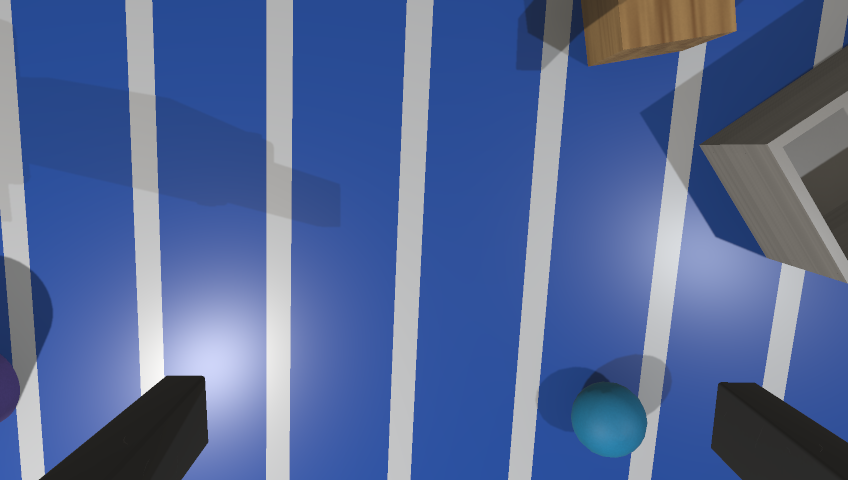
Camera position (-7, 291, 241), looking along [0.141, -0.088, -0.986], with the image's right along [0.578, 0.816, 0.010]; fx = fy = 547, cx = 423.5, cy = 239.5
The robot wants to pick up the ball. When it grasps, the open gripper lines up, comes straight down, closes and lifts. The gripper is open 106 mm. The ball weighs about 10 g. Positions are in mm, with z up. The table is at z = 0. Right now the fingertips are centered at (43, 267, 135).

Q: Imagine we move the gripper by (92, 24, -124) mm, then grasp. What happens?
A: It's held firmly, and lifts cleanly.

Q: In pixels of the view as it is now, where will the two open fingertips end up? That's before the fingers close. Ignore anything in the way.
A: (482, 405) and (716, 408)
